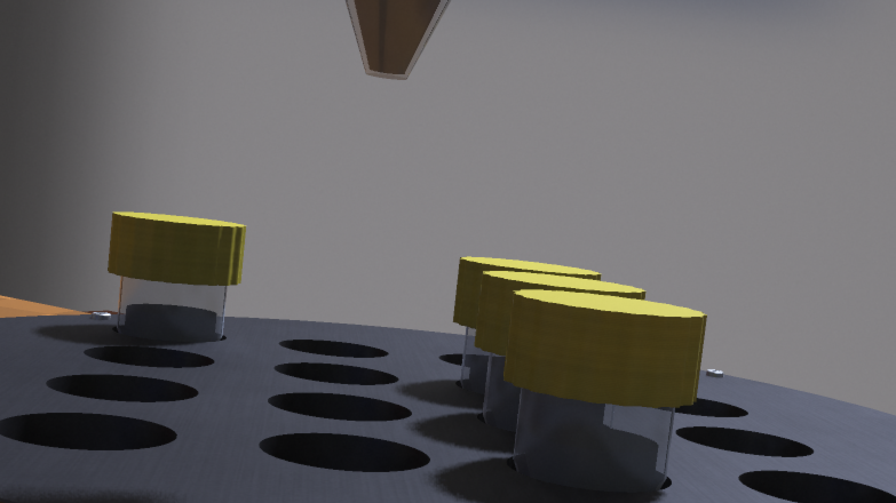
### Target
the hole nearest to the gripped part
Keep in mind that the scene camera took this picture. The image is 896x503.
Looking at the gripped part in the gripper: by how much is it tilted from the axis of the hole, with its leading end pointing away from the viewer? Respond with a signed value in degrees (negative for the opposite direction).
-2

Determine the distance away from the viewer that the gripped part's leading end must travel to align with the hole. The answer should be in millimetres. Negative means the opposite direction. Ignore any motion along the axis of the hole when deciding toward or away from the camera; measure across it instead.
4.0

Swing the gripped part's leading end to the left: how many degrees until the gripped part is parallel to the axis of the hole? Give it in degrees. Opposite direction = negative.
-1

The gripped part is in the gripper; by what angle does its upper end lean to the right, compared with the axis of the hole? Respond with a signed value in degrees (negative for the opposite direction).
1
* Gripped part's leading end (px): (386, 76)
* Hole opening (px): (345, 451)
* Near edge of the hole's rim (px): (343, 470)
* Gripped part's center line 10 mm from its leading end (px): (393, 14)
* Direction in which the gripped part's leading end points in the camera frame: [-0.12, 0.99, 0.06]
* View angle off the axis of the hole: 78°
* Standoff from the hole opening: 62.9 mm
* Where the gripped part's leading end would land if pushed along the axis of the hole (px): (346, 456)
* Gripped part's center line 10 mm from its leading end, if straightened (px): (392, 14)
